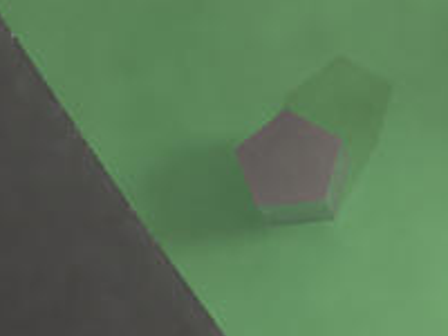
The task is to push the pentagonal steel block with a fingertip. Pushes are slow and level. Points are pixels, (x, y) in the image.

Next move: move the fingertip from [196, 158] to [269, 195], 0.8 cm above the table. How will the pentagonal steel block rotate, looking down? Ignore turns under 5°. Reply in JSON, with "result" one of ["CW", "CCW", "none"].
{"result": "CCW"}

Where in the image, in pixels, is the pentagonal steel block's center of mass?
[294, 171]

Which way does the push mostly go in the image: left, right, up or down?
right
